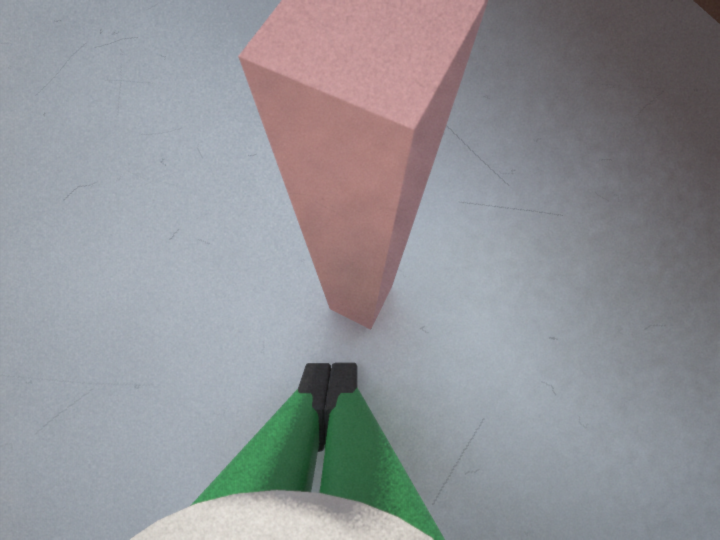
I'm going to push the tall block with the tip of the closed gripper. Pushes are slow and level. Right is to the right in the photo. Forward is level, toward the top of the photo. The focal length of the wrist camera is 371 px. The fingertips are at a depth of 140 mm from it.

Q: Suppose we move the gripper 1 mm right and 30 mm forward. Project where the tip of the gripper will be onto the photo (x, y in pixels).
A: (335, 301)

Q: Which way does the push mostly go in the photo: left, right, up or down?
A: up

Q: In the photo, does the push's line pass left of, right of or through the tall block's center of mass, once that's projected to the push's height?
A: Left of it

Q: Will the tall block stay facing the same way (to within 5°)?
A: No.
